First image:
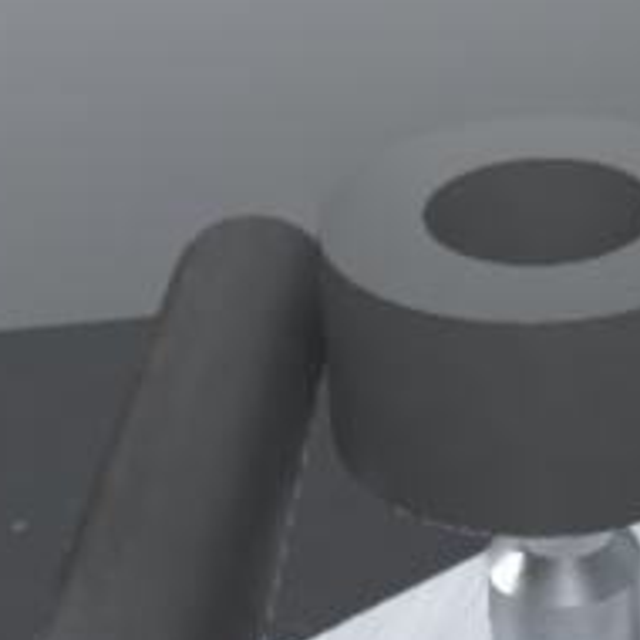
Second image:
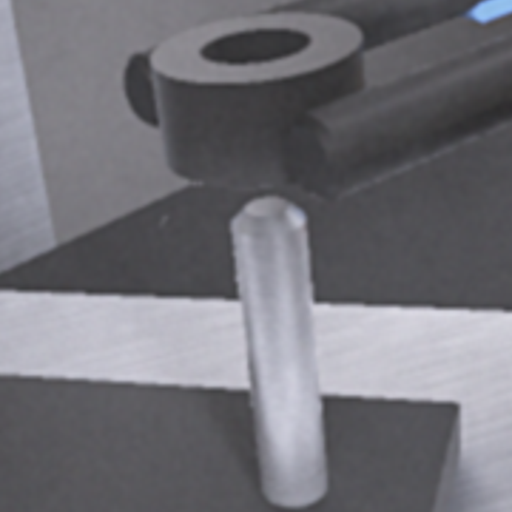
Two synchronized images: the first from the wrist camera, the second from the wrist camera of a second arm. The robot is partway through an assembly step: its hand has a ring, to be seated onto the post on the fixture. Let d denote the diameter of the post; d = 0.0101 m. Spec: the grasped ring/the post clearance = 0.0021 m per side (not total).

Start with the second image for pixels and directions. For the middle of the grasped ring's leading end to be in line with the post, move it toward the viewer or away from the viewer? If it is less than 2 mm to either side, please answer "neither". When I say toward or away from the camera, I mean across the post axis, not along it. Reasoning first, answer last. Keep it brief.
The second image: leading end at x=265, y=147, post at x=267, y=207
The first image: leading end at x=548, y=410, post at x=564, y=529
Let g be the gap along the axis, d the offset away from the second image's camera, and s the offset to the right in the second image
s ≈ 0.6 mm
In the second image it looks 7.8 mm out along the axis: 0.91 g + 0.41 d = 7.8
In the first image it looks -0.7 mm across the axis (right is positive): 0.81 d - 0.59 s = -0.7
Solving: g = 8.8 mm, d = -0.4 mm
Final answer: neither
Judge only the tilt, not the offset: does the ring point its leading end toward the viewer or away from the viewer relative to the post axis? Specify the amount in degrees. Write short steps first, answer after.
Leading end at x=265, y=147
10 mm back along its center line: x=258, y=74
If it were straight, that would be at x=258, y=74
The difference has a component of 0.1 px toward the viewer
At about 2.51 px/mm, that's 0.1 / 2.51 = 0.0 mm
Its tail end leans asin(0.0 / 10) = 0° that way
Final answer: 0 deg
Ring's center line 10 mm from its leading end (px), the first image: x=542, y=265
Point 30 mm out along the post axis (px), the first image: x=549, y=93
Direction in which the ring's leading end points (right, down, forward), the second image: [0.12, 0.86, 0.50]
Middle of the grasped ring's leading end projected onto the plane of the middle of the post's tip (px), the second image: x=271, y=208
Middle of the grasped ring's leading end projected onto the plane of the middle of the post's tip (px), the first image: x=552, y=531
